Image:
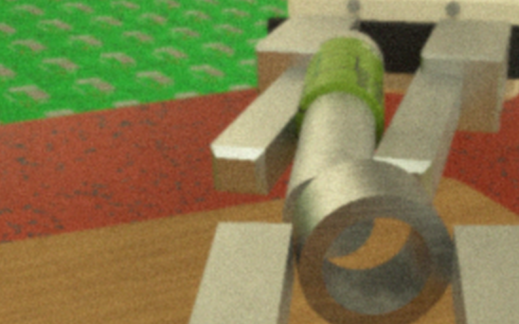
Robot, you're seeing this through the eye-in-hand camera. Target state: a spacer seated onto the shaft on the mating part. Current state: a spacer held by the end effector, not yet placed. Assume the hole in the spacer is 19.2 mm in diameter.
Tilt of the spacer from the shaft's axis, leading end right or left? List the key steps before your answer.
Leading end at x=361, y=225
10 mm back along its center line: x=370, y=249
If it were straight, that would be at x=360, y=250
The difference has a component of 9.7 px right
At about 5.55 px/mm, that's 9.7 / 5.55 = 1.7 mm
Its back end leans asin(1.7 / 10) = 10° that way, so its leading end points left
=> left

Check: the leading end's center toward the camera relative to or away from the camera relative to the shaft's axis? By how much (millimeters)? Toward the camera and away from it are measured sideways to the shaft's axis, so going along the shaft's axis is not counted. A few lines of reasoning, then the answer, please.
Leading end at x=361, y=225, shaft at x=328, y=217
Gap along the axis ≈ 4.2 mm
Pushed straight on, it lands at x=362, y=215
Its miss has a component of 4.9 px toward the camera
Scale that way ≈ 4.57 px/mm
Offset = 4.9 / 4.57 = 1.1 mm
=> 1.1 mm toward
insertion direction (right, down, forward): [0.08, -0.44, 0.89]
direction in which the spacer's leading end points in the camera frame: [-0.10, -0.43, 0.90]
